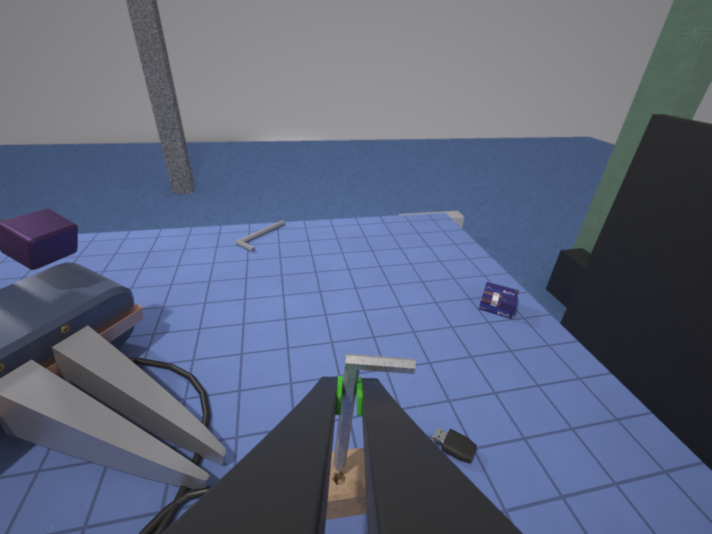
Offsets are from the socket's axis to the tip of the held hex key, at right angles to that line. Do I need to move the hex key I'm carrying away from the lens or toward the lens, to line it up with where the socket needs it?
I need to move it toward the lens.

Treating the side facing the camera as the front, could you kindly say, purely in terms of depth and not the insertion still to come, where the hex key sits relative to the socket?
Behind it

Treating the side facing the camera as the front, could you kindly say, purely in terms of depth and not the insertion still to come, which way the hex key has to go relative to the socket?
Toward the front

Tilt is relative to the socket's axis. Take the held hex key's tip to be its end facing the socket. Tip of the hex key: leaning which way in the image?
Left

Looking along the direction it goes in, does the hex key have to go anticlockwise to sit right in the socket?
Yes

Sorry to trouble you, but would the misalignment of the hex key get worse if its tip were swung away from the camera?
No

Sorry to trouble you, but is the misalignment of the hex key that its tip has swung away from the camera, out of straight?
No

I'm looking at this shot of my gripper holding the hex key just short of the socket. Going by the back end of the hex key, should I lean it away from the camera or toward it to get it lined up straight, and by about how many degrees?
Toward the camera, 2°
